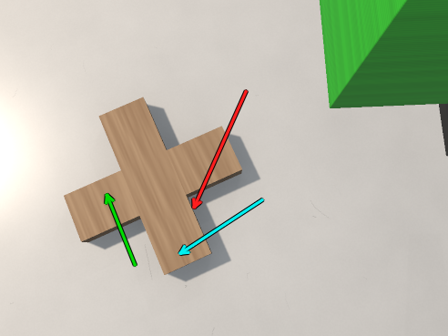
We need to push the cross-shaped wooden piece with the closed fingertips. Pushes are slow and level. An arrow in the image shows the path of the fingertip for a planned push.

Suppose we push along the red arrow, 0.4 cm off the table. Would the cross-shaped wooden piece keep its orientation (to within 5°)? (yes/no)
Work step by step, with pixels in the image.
The push goes from [246, 91] to [194, 207].
In the image, it goes mostly down.
The center of mass is at [155, 184].
The push's line passes right of the center of mass.
Pushing down, right of the center of mass, turns it clockwise.
Answer: no
